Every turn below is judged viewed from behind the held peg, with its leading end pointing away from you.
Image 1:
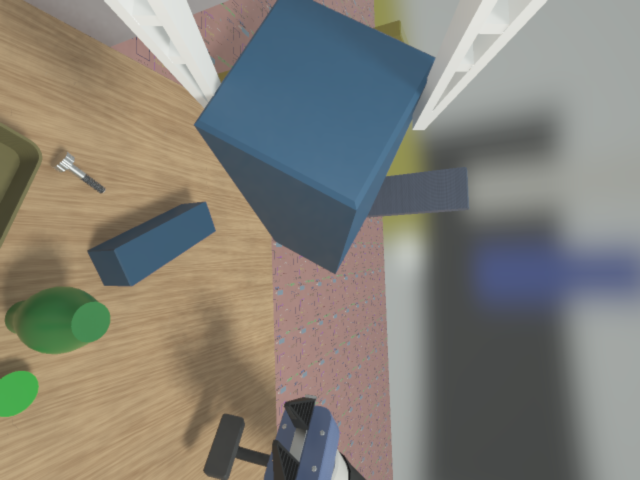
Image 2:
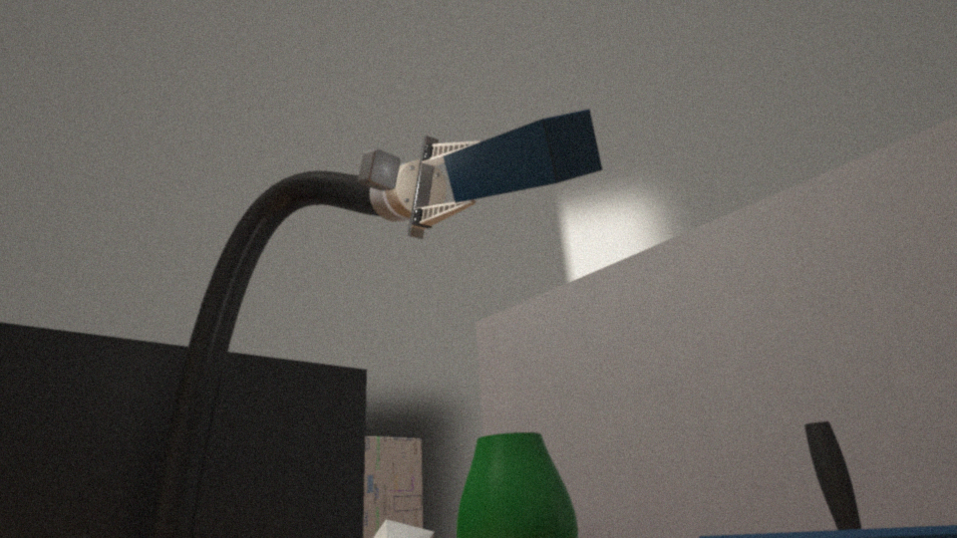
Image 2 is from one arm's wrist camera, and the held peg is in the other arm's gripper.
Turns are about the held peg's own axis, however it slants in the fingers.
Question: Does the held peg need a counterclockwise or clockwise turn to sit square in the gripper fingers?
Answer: counterclockwise
